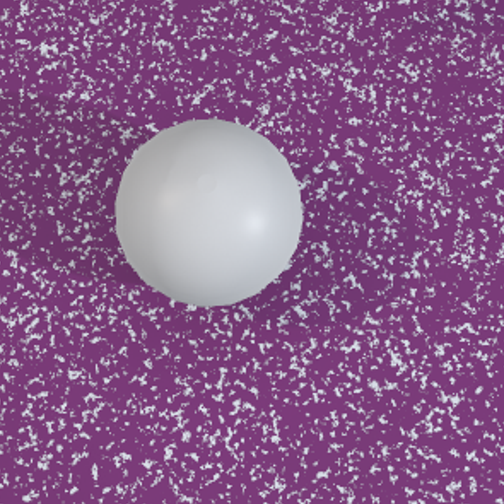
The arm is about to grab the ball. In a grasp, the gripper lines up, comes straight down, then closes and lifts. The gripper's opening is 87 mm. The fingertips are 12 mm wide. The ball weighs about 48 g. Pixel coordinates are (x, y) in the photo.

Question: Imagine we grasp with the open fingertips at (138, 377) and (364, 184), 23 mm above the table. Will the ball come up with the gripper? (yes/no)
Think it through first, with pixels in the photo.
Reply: Way in: clear.
The fingers overlap it by 25 mm from their tips.
They meet a corner or a slope.
That's too steep for friction to hold.
Answer: no
